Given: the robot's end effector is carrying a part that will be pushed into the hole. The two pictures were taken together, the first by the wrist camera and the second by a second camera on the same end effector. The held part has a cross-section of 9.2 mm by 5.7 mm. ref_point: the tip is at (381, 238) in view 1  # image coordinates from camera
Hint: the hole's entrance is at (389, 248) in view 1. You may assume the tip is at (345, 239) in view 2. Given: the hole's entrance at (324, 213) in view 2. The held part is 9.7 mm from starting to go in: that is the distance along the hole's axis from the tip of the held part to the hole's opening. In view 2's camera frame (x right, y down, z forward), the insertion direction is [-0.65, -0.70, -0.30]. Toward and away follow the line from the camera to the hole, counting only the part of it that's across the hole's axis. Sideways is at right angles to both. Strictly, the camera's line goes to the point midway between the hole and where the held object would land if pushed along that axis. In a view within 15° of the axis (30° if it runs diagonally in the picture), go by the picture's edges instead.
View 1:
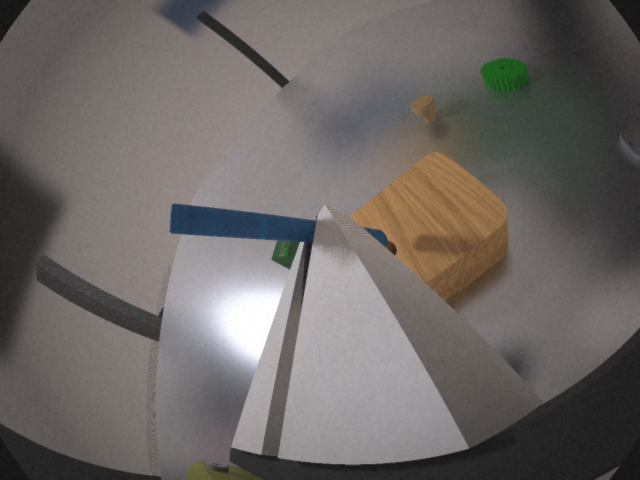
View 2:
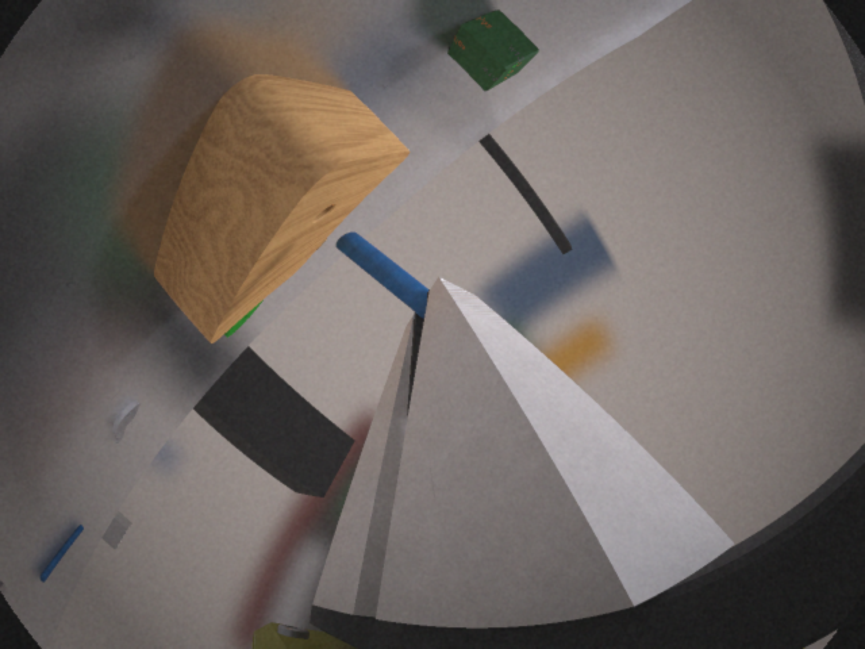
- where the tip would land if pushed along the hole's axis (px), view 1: (391, 247)
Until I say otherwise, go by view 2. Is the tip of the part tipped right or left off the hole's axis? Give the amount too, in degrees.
8 degrees left
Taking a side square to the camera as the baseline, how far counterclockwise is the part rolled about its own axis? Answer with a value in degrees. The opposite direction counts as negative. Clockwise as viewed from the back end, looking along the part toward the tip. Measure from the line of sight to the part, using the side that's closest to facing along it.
31
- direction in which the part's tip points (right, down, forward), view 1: [0.77, 0.06, 0.63]
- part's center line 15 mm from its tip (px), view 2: (385, 270)
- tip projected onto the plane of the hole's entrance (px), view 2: (323, 215)
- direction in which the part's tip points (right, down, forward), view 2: [-0.77, -0.63, 0.10]
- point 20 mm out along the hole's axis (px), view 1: (368, 227)
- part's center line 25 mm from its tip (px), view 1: (342, 234)
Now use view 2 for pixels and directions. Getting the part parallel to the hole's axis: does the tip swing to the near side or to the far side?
near side
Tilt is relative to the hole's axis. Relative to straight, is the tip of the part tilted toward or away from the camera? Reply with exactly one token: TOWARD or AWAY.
AWAY
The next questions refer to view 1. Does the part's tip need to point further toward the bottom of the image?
Yes
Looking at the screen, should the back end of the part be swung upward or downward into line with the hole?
upward
